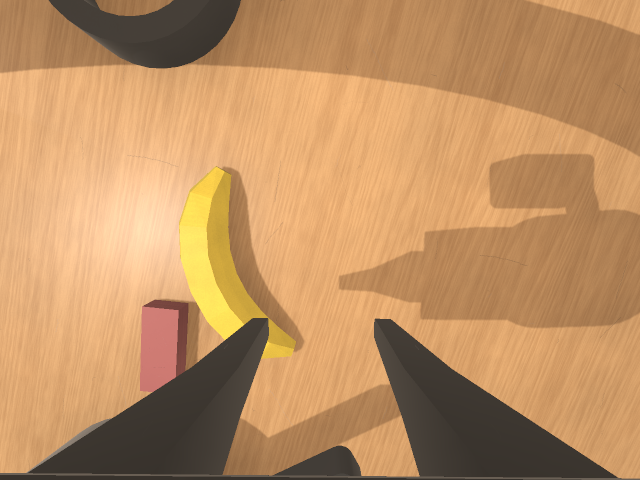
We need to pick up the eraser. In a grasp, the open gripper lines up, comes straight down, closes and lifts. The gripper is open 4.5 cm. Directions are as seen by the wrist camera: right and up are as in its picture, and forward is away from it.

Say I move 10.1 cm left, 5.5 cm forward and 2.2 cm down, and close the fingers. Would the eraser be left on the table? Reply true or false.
false

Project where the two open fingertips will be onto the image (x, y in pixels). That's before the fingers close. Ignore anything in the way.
[128, 332] and [198, 332]

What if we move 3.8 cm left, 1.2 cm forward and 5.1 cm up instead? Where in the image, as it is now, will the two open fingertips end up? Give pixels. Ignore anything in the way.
[193, 209] and [289, 210]

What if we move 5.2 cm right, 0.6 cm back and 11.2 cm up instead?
[393, 54] and [504, 54]

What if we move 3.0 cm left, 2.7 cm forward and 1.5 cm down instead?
[221, 337] and [306, 338]

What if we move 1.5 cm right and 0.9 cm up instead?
[302, 305] and [408, 305]

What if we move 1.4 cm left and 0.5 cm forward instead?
[240, 323] and [341, 323]
